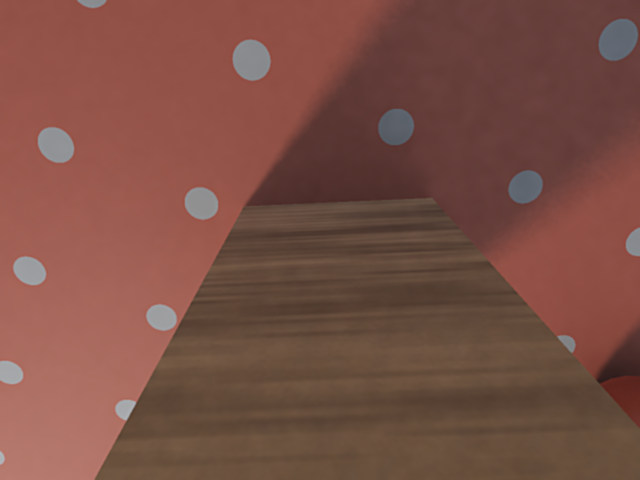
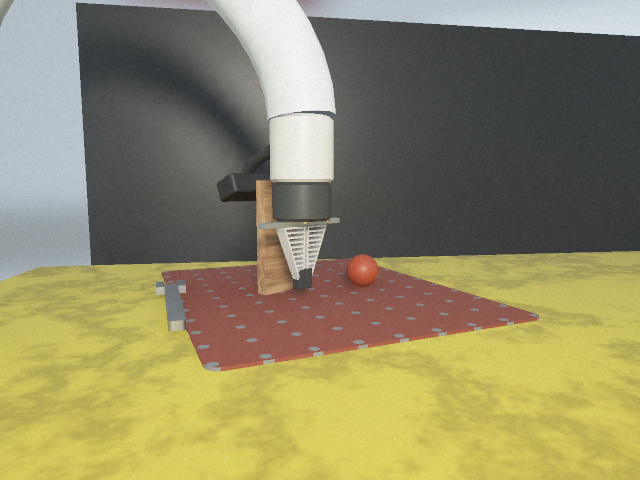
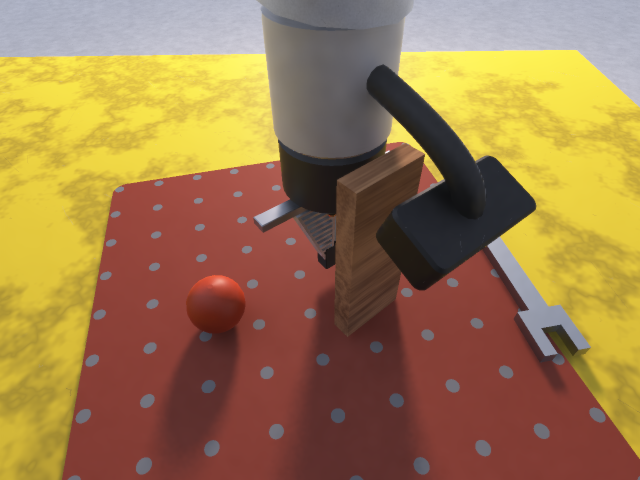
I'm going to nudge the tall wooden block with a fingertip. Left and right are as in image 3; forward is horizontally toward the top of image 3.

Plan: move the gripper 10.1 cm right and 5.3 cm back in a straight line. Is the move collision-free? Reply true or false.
false
